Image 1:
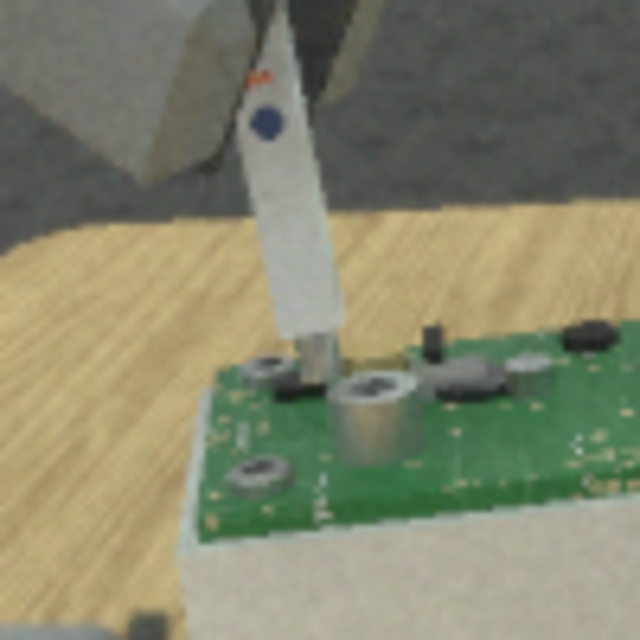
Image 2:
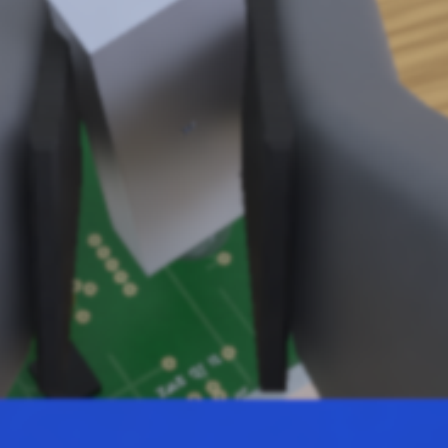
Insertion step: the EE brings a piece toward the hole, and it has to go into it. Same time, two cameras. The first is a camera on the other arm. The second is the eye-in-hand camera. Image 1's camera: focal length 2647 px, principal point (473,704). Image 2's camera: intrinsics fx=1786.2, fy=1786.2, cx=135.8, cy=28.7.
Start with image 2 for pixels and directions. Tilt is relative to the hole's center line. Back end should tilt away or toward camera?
away

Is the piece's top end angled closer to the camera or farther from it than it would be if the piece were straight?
It's angled closer to the camera.

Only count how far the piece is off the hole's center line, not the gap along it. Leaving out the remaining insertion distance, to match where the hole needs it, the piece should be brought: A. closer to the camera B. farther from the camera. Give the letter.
B

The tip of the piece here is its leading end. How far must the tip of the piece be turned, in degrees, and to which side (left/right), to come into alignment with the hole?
5 degrees, left

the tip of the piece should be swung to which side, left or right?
left
